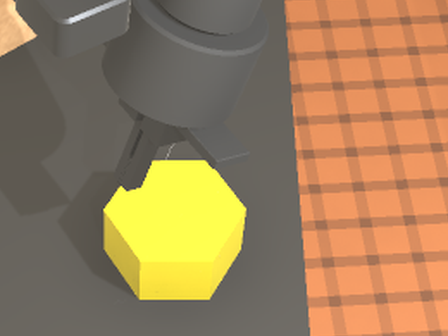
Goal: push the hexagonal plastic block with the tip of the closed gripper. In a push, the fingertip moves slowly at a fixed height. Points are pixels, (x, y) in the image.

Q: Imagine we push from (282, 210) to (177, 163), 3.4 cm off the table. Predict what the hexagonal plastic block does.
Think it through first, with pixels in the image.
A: In the image, it goes mostly left.
The center of mass is at (173, 229). Projected to the push's height, it's at (174, 214).
The push's line passes above the center of mass.
Pushing left, above the center of mass, turns it counterclockwise.
Answer: It slides, and turns counterclockwise by about 25° (seen from above).
